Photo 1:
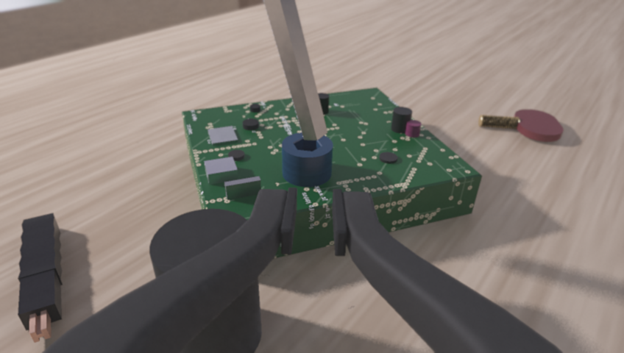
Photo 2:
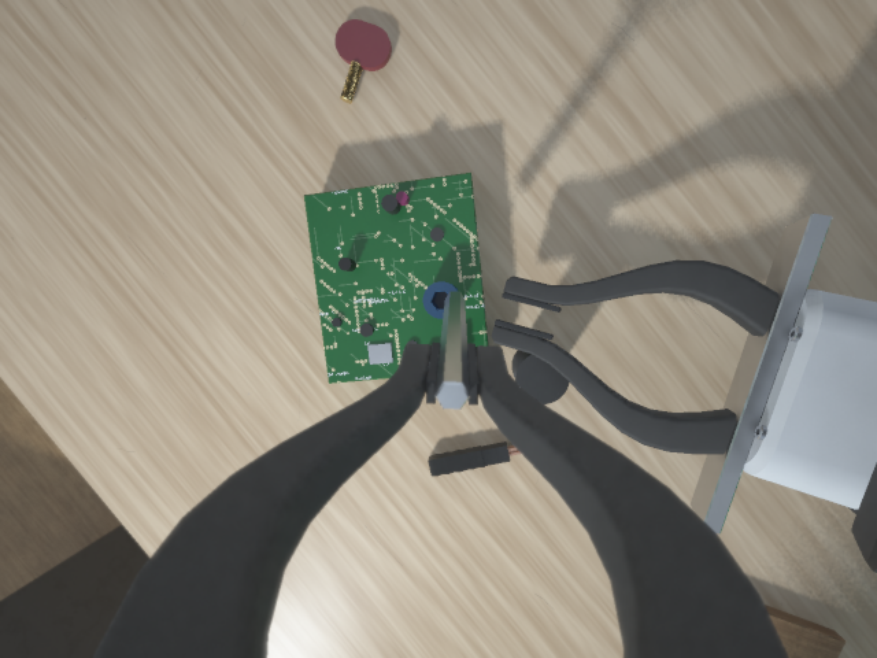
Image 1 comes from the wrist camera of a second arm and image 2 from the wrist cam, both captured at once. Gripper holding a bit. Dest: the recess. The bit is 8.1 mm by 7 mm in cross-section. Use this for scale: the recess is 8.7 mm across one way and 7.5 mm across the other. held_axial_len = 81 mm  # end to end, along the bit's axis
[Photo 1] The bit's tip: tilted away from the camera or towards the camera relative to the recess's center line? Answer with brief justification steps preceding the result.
If it were straight, the bit would be seen about 62° from end-on
It's seen about 55° from end-on
Its back end leans 62 - 55 = 7° towards the camera, so its tip points away from the camera
Answer: away
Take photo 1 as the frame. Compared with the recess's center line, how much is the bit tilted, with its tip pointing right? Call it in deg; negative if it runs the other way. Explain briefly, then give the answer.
Tip at (314, 133)
30 mm back along its center line: (288, 37)
If it were straight, that would be at (317, 28)
The difference has a component of 28.1 px left
At about 4.0 px/mm, that's 28.1 / 4.0 = 7.0 mm
Its back end leans asin(7.0 / 30) = 13° that way, so its tip points right
Answer: 13
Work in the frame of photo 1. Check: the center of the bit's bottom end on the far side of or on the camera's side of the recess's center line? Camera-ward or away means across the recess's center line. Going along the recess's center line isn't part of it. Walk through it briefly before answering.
Tip at (314, 133), recess at (307, 144)
Gap along the axis ≈ 7.0 mm
Pushed straight in, it lands at (314, 154)
Its miss has a component of 10.2 px towards the camera
Scale that way ≈ 1.65 px/mm
Offset = 10.2 / 1.65 = 6.2 mm
Answer: camera's side
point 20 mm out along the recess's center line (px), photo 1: (308, 83)
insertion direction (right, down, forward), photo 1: [-0.02, 0.83, 0.55]
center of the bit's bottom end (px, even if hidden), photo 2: (455, 299)
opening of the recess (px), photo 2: (441, 300)
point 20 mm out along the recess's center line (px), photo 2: (435, 301)
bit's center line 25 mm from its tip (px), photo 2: (454, 318)
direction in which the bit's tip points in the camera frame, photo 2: [0.02, -0.35, 0.94]
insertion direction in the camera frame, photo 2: [0.09, -0.09, 0.99]
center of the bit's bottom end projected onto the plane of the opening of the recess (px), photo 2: (456, 298)
